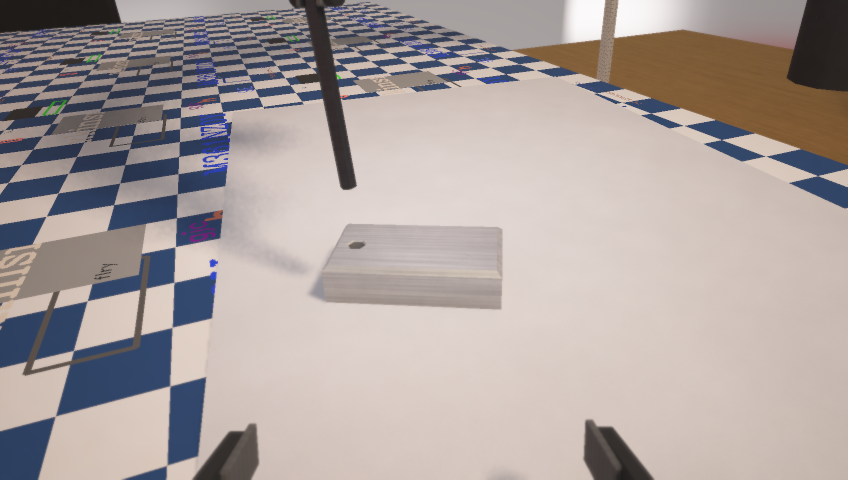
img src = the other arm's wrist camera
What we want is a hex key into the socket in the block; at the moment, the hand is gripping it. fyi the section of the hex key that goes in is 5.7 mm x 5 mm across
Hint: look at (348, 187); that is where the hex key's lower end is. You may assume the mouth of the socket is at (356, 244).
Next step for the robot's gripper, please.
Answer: Tilt the hex key's top 4° right and 3° closer to the camera, pivoting on its tip. Shift the hex key 12.5 mm farther from the camera. Then guide it straight in.
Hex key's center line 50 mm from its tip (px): (318, 29)
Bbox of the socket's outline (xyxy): [348, 240, 364, 248]
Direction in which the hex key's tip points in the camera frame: [0.12, 0.89, 0.45]
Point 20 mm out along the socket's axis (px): (350, 196)
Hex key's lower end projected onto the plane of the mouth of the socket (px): (357, 261)
